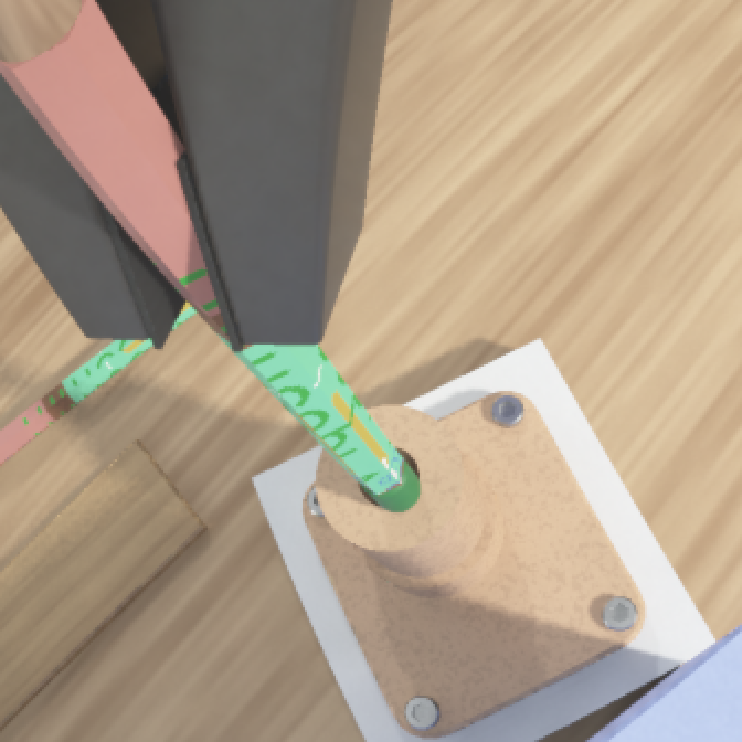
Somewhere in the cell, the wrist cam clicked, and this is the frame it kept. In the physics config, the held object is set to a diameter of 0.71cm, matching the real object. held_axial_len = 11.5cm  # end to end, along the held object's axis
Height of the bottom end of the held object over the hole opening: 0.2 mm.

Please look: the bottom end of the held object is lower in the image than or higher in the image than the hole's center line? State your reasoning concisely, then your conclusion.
Bottom at [398, 491], hole at [388, 476]
Gap along the axis ≈ 0.2 mm
Pushed straight in, it lands at [399, 491]
Its miss has a component of 14.2 px toward the bottom of the picture
Scale that way ≈ 6.41 px/mm
Offset = 14.2 / 6.41 = 2.2 mm
Answer: Lower
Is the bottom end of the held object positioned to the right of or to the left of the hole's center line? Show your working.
Bottom at [398, 491], hole at [388, 476]
Gap along the axis ≈ 0.2 mm
Pushed straight in, it lands at [399, 491]
Its miss has a component of 12.0 px to the right
Scale that way ≈ 6.44 px/mm
Offset = 12.0 / 6.44 = 1.9 mm
Answer: Right
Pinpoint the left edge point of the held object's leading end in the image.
[382, 490]
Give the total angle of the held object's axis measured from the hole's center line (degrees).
0°
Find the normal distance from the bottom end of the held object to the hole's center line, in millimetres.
2.9 mm
